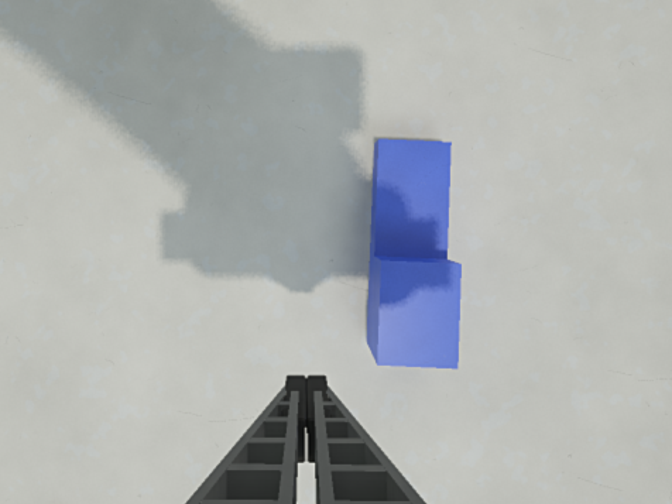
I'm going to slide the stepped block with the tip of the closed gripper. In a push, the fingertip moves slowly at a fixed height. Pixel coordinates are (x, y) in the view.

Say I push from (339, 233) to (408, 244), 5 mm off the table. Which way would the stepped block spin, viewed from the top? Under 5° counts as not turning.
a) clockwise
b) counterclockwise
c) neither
a

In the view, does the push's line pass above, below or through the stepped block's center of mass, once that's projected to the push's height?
Above it

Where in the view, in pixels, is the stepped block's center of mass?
(409, 267)
